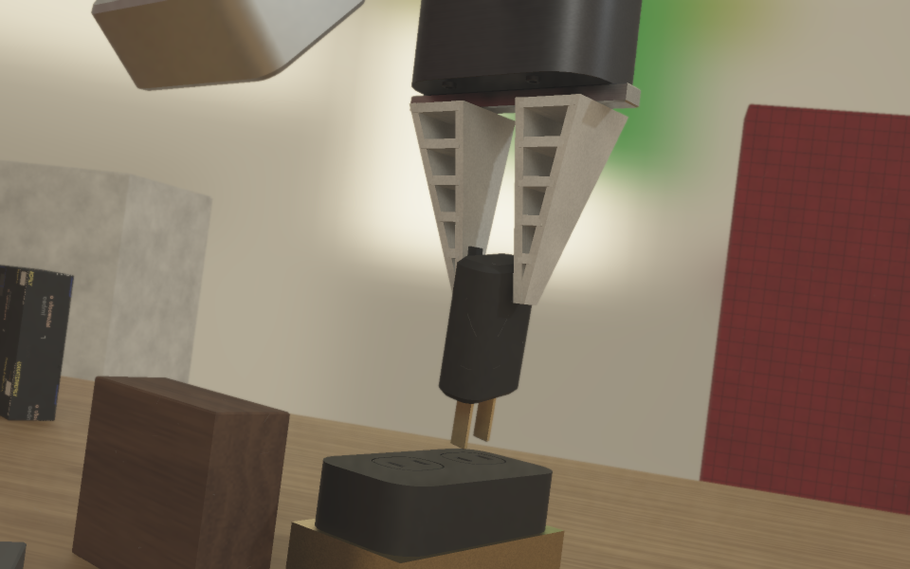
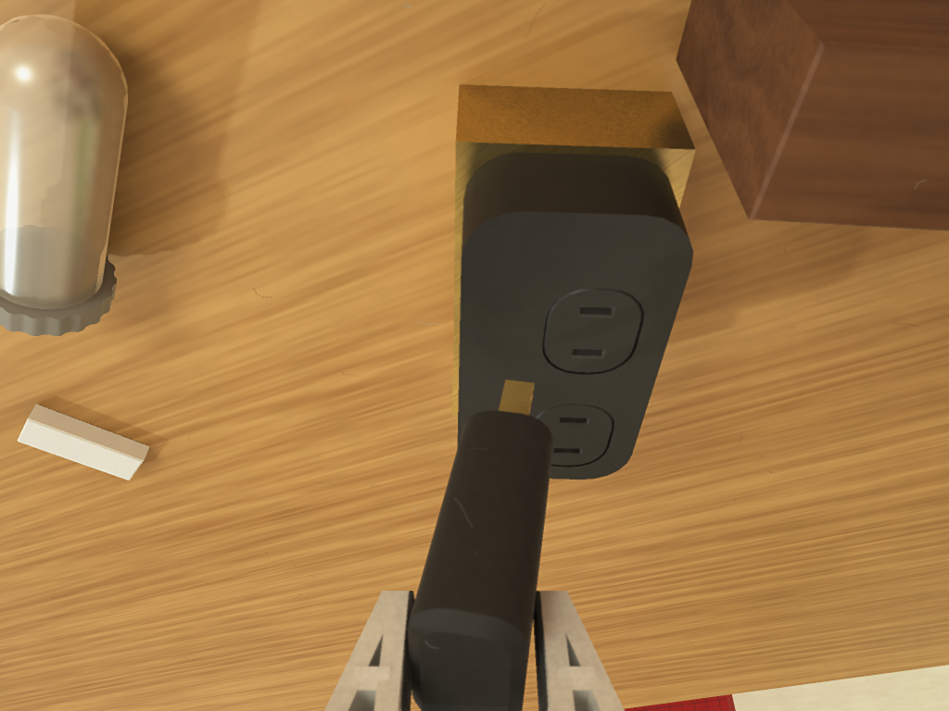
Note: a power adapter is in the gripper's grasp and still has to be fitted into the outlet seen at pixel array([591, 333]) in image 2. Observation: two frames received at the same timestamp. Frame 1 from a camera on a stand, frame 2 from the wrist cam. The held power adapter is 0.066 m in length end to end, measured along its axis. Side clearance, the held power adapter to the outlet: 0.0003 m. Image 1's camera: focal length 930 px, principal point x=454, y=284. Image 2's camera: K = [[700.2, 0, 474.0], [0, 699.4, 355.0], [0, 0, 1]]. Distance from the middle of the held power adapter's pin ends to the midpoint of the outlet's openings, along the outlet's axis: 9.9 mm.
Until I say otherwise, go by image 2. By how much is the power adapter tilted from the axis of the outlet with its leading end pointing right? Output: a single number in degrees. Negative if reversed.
8
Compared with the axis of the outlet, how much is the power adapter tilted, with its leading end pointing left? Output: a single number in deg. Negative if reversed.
-8
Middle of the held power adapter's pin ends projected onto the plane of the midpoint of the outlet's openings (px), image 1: x=466, y=470
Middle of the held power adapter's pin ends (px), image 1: x=469, y=442
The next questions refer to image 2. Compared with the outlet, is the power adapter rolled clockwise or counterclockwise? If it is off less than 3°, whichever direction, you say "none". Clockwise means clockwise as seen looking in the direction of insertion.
none
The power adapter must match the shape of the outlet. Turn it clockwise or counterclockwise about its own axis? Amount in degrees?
2° clockwise
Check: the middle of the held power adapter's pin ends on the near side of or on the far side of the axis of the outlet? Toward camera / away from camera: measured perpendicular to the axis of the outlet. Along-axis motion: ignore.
Far side
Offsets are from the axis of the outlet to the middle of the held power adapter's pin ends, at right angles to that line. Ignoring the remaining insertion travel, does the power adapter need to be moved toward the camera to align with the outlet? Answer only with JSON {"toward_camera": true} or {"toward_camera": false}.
{"toward_camera": true}
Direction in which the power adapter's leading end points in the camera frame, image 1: [-0.15, 0.97, 0.22]
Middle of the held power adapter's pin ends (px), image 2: x=518, y=405
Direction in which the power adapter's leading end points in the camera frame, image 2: [0.17, -0.57, 0.80]
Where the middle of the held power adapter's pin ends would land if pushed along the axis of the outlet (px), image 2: x=516, y=373
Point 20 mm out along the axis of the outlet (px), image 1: x=415, y=406
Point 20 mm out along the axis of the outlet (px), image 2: x=602, y=402
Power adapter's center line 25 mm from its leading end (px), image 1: x=480, y=375
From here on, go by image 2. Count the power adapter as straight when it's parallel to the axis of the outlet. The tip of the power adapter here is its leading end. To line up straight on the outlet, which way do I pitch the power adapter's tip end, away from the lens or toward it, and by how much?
Toward the lens, 11°
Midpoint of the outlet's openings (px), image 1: x=408, y=463
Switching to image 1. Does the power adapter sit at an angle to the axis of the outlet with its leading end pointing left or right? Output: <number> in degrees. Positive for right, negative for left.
-1
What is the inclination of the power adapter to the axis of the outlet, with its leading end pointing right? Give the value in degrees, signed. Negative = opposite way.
-1
